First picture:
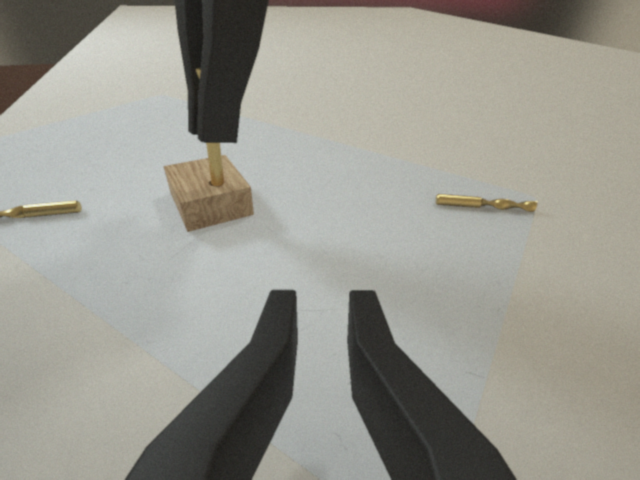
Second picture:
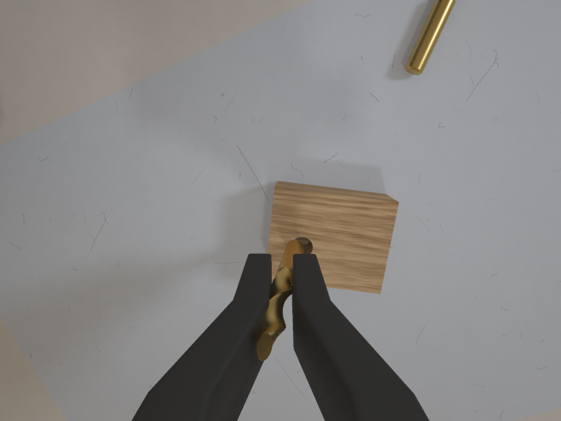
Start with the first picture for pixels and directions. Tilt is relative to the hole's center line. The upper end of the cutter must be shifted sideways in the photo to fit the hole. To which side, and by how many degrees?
Left, 2.5°
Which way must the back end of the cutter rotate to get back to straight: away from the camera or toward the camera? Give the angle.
Away from the camera, 5.0°
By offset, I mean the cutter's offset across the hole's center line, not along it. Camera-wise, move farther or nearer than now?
Farther
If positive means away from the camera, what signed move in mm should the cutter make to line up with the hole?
+2.8 mm
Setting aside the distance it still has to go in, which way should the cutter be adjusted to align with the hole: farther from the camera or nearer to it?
Farther
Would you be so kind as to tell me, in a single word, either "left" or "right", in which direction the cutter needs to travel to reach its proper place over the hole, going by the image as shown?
left
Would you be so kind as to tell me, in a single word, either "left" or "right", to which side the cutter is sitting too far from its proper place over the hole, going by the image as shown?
right
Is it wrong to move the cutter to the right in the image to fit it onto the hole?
Yes
